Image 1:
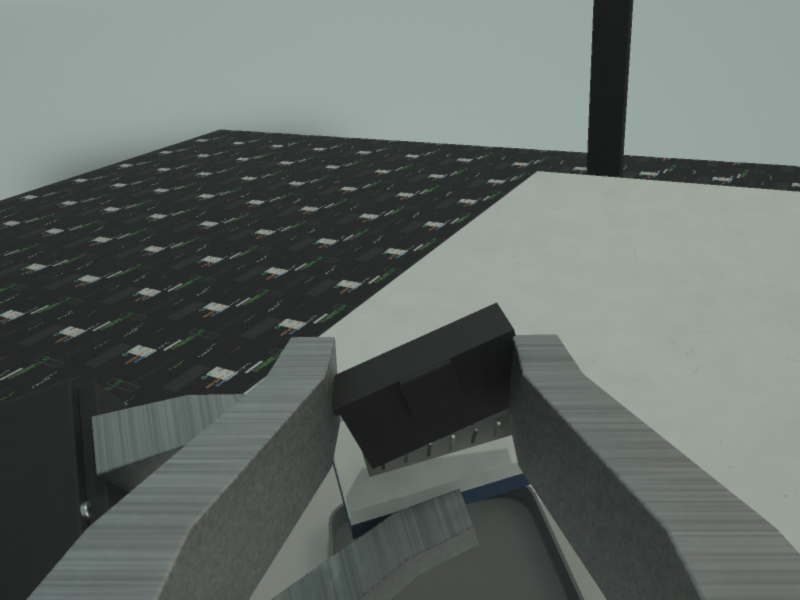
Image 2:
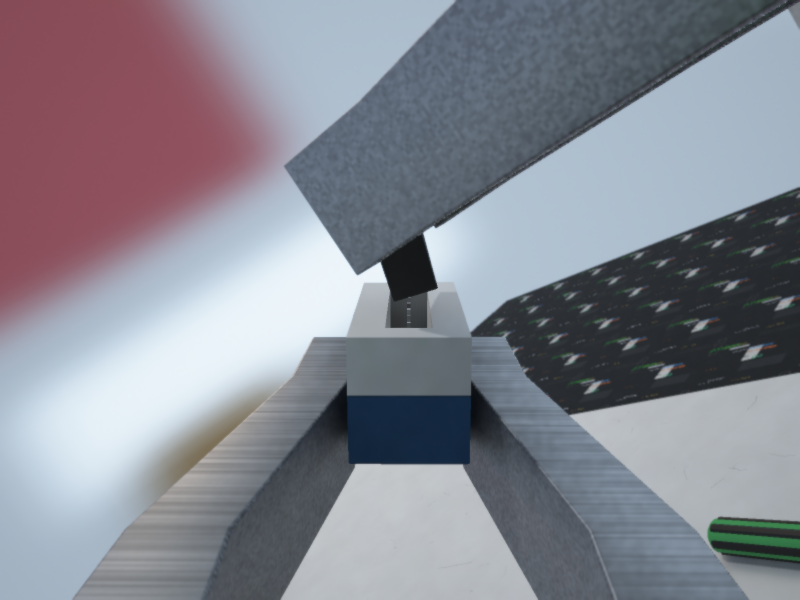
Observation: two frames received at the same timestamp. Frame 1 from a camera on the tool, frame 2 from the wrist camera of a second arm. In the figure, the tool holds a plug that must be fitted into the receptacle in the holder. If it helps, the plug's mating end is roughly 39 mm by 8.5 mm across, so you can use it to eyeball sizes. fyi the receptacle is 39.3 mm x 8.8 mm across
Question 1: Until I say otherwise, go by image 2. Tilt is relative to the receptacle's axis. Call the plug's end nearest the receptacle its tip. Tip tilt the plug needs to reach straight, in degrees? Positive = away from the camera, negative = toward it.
-14°
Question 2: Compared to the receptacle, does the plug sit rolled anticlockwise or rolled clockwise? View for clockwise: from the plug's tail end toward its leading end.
anticlockwise
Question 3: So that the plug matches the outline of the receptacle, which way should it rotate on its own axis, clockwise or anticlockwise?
clockwise
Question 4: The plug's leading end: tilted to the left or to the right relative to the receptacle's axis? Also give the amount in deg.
right, 17°
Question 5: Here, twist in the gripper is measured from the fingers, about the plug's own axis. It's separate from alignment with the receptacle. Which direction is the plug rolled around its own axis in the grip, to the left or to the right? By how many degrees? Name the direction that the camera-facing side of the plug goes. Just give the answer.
right, 19°
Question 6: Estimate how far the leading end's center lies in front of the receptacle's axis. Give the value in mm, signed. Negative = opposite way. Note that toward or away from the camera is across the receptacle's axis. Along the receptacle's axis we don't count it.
0.0
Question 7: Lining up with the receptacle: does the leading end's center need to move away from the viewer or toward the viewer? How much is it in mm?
0.0 mm
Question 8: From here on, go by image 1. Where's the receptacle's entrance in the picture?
(442, 437)
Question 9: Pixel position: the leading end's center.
(445, 420)
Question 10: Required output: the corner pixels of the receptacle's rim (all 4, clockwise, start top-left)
(359, 443), (510, 400), (523, 431), (369, 477)
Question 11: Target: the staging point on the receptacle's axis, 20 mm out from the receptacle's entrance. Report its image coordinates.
(448, 402)
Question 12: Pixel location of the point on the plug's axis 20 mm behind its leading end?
(422, 367)
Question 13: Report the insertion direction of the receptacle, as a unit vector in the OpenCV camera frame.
[-0.02, 0.54, 0.84]
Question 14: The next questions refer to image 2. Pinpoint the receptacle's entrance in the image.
(408, 305)
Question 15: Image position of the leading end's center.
(408, 257)
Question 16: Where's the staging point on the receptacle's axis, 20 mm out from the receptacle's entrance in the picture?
(408, 209)
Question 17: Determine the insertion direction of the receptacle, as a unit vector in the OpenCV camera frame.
[0.01, 0.98, 0.20]
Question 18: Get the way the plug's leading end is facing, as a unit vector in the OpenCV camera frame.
[0.29, 0.86, 0.41]
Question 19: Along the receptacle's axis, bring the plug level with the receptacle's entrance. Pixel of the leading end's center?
(408, 305)
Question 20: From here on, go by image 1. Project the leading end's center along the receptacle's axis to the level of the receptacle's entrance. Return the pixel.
(442, 437)
